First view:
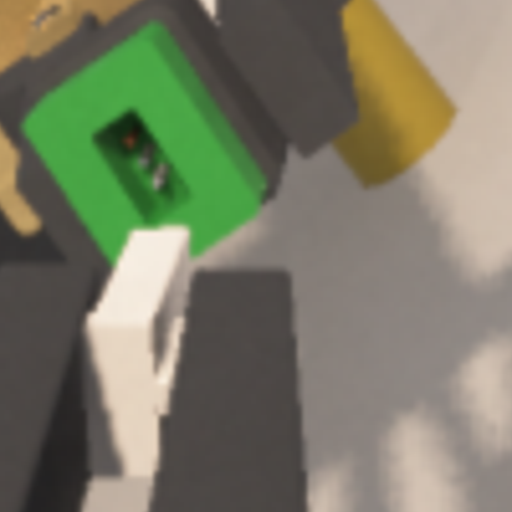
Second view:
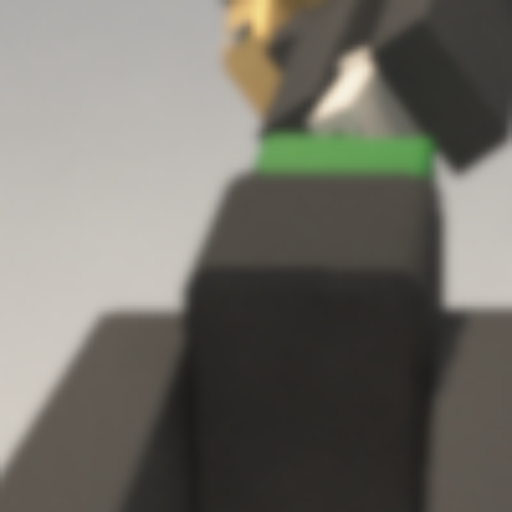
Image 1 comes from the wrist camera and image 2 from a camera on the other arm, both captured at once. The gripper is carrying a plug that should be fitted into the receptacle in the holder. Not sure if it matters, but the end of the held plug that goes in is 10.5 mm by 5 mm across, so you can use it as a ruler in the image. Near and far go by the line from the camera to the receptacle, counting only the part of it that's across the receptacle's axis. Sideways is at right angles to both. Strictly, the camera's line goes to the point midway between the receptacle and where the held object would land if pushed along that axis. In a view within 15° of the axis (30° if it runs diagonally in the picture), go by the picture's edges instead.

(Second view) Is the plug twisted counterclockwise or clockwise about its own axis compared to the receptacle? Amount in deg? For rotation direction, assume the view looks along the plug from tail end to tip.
31 deg clockwise
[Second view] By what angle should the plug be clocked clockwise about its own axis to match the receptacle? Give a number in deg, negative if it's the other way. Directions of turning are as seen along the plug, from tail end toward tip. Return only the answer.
-31
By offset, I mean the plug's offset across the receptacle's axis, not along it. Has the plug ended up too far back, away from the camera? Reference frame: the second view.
Yes
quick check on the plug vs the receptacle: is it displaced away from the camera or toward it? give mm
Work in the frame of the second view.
away from the camera, 6.1 mm
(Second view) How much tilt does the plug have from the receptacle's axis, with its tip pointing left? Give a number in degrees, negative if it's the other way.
8
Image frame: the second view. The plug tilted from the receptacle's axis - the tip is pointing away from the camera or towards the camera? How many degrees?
2 deg towards
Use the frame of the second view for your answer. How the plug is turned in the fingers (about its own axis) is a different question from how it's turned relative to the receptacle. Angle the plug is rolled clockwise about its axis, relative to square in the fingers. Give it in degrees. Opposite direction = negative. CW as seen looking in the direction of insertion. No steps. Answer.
-6
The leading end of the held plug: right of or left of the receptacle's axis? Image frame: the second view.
left
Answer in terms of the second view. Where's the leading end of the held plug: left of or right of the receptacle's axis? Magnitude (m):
0.0023 m left
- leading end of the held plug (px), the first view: (165, 286)
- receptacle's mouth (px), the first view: (141, 167)
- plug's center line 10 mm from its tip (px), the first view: (141, 348)
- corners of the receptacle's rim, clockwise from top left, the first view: (88, 136), (133, 105), (194, 197), (149, 228)
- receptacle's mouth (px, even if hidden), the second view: (350, 246)
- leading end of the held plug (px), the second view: (350, 157)
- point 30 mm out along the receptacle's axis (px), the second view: (389, 98)
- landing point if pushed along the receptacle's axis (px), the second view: (309, 299)
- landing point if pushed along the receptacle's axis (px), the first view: (201, 188)
